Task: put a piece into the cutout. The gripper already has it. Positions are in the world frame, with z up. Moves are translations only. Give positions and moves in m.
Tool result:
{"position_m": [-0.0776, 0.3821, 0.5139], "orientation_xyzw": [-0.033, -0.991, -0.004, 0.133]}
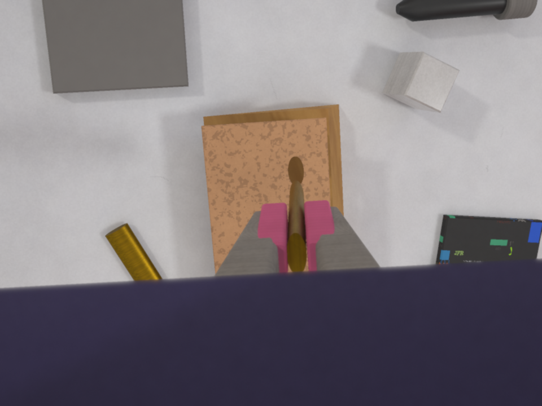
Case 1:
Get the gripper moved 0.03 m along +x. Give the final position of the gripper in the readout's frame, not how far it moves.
[-0.0476, 0.3821, 0.5139]
